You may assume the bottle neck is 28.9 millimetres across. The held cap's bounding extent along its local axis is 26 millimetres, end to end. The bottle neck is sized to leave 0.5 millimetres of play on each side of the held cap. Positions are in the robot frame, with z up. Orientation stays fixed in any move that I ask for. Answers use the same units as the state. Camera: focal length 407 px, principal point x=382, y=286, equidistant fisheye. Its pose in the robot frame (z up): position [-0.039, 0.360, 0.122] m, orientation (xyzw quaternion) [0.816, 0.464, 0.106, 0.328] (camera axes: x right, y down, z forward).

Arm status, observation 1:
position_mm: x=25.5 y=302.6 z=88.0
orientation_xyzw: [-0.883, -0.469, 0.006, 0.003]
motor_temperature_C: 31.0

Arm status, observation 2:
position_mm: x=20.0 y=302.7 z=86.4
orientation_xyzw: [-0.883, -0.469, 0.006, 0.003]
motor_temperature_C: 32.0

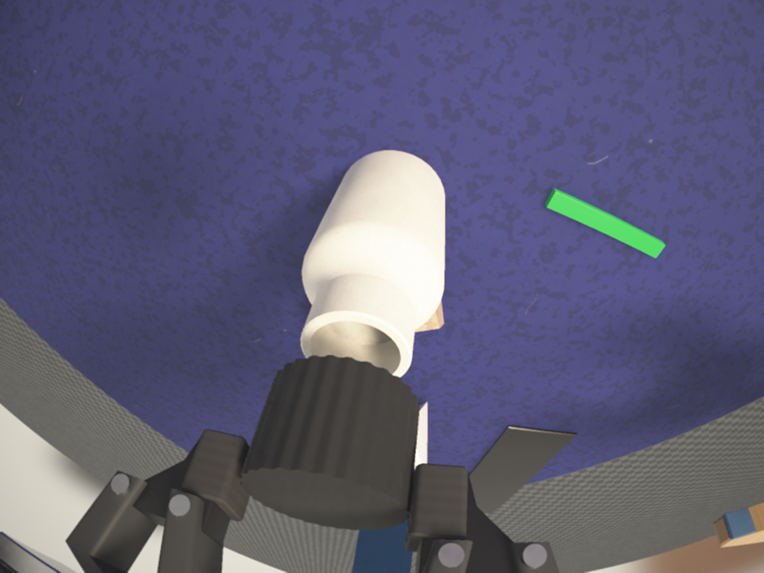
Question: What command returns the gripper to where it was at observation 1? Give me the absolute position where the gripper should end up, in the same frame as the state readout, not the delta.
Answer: x=25.5 y=302.6 z=88.0
